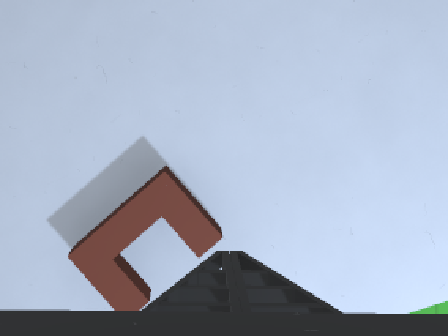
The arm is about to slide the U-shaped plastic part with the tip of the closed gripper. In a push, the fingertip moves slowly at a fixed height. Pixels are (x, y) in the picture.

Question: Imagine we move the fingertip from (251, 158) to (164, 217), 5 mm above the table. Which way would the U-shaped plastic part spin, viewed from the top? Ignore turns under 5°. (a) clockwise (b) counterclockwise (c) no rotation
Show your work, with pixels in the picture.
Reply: In the picture, it goes mostly left.
The center of mass is at (141, 236).
The push's line passes through the center of mass.
Pushing left, through the center of mass, slides it with almost no turn.
Answer: c
